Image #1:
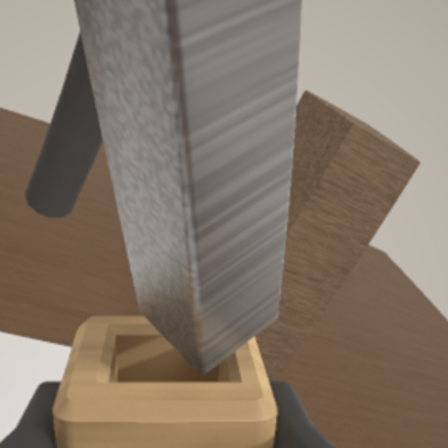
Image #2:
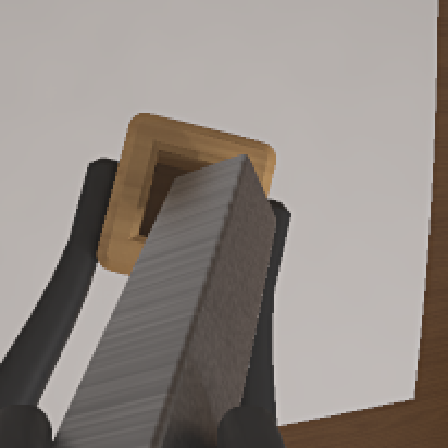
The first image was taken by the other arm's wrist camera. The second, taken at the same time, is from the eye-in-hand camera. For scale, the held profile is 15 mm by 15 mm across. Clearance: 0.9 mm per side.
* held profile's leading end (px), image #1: (208, 312)
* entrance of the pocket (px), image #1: (168, 350)
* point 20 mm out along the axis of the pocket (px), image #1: (169, 217)
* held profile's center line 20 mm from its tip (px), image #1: (202, 216)
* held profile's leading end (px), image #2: (225, 201)
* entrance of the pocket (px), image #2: (191, 202)
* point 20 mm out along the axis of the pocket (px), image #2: (198, 191)
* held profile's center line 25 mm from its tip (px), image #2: (204, 267)
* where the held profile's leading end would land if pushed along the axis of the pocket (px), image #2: (222, 204)
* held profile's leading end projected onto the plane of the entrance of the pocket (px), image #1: (207, 347)
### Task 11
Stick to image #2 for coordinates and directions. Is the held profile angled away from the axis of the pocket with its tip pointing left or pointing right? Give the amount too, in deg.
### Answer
right, 13°
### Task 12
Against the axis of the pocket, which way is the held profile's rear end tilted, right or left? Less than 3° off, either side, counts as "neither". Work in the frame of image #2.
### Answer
left
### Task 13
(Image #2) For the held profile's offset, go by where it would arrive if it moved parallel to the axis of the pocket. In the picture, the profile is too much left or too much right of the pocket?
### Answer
Too much right
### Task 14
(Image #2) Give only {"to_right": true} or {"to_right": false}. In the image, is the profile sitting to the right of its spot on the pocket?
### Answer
{"to_right": true}
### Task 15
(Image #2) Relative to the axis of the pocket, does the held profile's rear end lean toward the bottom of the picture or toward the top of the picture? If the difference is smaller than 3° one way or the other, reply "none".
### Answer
down
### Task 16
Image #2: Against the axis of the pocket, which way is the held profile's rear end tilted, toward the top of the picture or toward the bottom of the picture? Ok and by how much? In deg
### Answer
down, 30°
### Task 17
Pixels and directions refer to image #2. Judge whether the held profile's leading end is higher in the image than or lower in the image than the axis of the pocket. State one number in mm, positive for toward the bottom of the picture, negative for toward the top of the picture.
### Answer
+0.3
